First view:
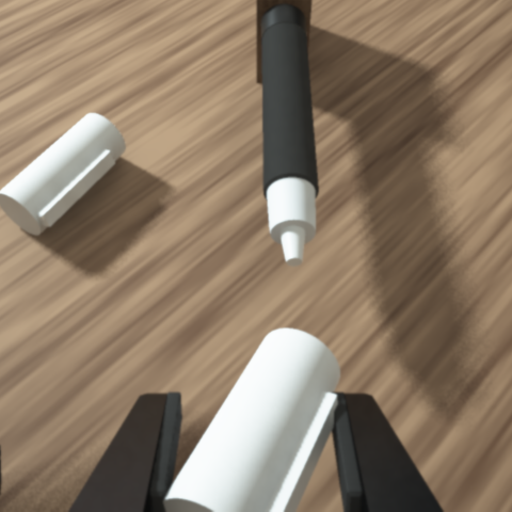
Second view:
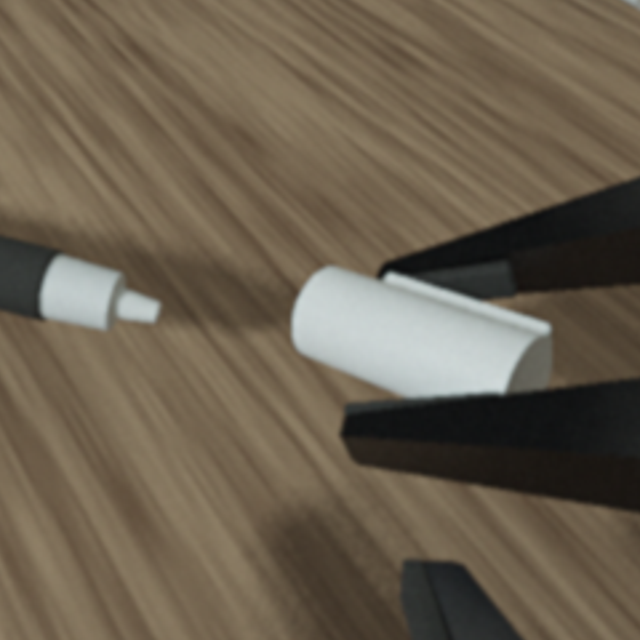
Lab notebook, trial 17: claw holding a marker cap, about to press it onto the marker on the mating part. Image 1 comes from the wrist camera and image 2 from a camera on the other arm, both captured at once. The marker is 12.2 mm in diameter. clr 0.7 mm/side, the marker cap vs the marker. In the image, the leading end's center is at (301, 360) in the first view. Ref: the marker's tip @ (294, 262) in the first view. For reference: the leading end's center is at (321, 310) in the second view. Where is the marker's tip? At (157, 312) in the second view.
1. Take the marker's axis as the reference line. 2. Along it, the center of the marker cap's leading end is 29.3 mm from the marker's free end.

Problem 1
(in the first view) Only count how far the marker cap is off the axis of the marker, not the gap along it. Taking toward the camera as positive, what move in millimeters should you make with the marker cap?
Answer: -10.5 mm

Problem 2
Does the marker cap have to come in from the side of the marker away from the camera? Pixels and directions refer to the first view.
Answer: No

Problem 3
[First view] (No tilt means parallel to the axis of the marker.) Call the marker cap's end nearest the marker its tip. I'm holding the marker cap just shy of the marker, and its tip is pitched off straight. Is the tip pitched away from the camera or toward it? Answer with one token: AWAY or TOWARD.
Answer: AWAY

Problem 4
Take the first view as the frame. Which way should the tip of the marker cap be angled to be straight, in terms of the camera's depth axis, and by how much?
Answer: Toward the camera, 19°

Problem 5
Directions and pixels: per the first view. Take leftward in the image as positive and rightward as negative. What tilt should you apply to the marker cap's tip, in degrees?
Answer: 24°

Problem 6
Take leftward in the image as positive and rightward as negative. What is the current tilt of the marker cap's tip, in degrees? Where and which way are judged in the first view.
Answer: -24°

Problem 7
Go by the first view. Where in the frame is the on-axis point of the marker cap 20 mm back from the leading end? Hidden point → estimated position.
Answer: (255, 442)

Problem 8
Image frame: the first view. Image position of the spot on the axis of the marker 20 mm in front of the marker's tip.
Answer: (297, 341)

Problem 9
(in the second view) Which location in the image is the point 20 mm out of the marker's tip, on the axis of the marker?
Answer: (262, 339)

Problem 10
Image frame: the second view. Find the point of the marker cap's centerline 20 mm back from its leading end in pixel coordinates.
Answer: (422, 348)

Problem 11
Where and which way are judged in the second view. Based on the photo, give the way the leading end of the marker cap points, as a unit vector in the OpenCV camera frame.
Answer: [-0.71, -0.27, 0.65]

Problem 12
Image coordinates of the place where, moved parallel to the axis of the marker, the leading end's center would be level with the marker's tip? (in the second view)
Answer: (159, 271)

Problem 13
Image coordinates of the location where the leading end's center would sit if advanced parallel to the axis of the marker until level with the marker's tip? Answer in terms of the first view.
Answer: (295, 235)
